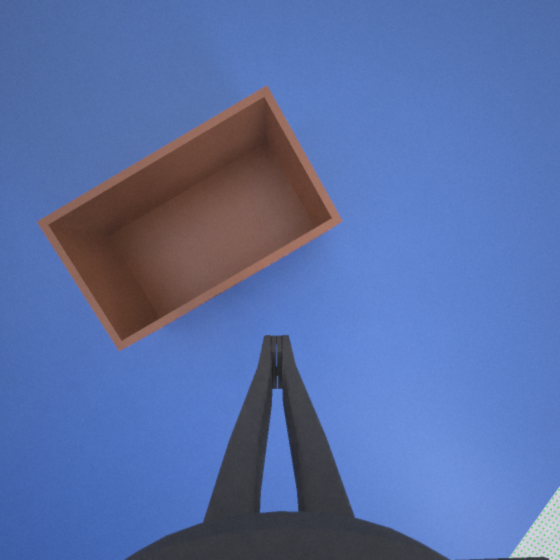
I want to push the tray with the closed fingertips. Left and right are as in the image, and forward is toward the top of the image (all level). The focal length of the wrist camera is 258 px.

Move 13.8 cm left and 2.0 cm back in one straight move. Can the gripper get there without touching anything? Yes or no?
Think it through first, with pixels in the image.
Path of the gripper's tip: (276, 353) to (32, 389)
Height above the table: 3.7 cm to 3.7 cm
Nothing is in the way.
Answer: Yes

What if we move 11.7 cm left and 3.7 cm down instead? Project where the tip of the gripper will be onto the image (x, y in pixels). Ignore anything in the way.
(109, 336)

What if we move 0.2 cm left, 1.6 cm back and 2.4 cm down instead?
(274, 364)
